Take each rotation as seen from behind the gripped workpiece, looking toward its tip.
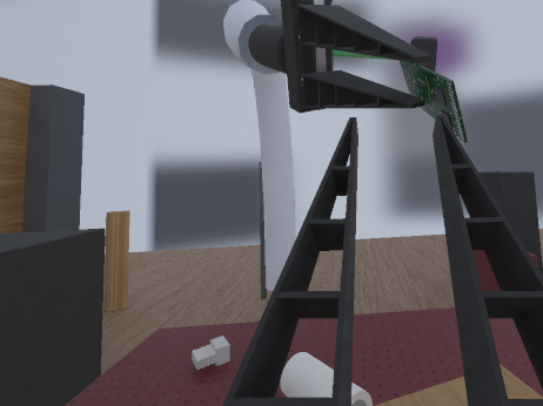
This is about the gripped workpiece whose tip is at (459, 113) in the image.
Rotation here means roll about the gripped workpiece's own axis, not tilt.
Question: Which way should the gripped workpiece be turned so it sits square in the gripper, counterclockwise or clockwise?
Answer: Counterclockwise
